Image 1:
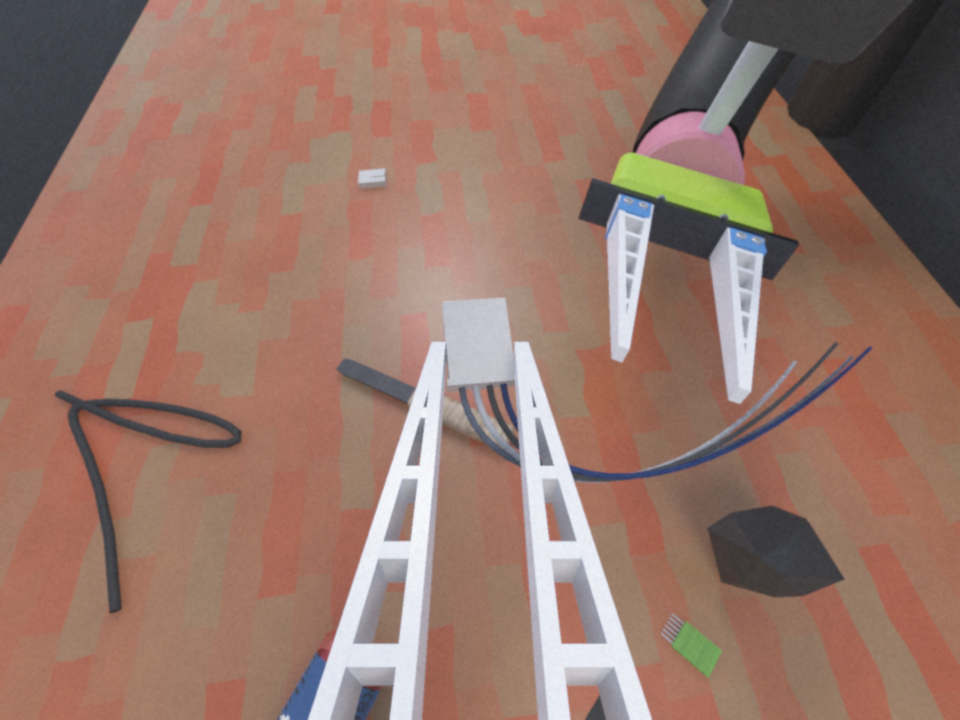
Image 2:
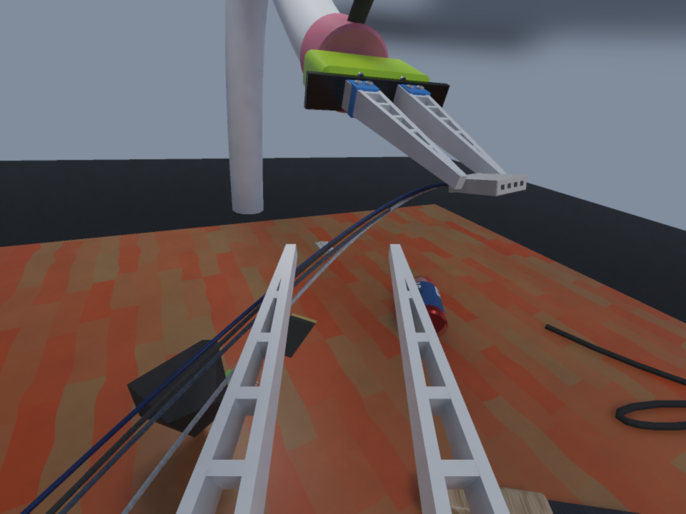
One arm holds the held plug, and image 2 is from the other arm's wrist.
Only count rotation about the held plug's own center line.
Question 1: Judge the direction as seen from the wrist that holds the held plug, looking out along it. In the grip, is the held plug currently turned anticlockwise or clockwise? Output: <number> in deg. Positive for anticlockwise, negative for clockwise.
-5.5
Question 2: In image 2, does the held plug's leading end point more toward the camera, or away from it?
Toward
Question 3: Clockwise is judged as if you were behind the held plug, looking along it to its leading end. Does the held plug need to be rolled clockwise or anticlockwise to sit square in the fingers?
Anticlockwise
